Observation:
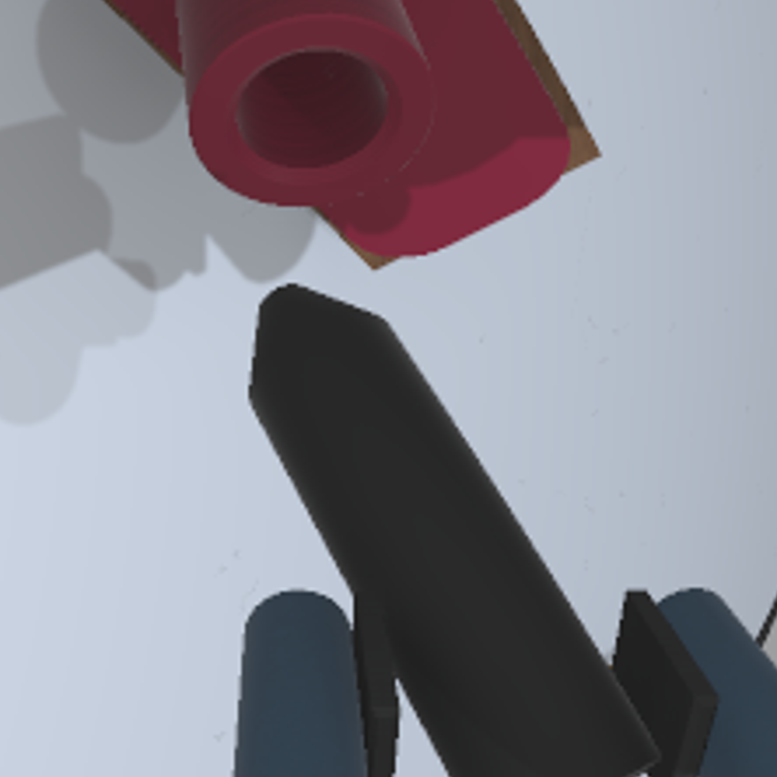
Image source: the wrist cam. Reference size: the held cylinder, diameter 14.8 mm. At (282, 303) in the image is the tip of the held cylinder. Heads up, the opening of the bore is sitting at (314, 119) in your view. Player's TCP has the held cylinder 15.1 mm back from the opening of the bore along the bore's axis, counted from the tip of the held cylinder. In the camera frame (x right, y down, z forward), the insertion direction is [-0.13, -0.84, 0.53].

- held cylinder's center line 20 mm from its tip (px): (378, 462)
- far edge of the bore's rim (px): (324, 174)
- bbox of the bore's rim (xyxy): [238, 57, 389, 176]
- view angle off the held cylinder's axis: 53°
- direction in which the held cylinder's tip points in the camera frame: [-0.41, -0.76, 0.50]
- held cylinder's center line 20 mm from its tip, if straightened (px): (312, 479)
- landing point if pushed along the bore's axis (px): (264, 198)
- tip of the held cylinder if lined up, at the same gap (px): (340, 223)
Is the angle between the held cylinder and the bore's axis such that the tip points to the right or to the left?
left
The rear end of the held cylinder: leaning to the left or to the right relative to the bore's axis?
right
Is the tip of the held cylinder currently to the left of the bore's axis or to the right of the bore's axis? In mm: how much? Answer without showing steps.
6.8 mm left
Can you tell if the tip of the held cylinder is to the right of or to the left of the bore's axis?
left
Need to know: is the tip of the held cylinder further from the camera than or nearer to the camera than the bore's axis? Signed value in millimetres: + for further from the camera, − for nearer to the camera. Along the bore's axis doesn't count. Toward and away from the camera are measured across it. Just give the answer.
9.3
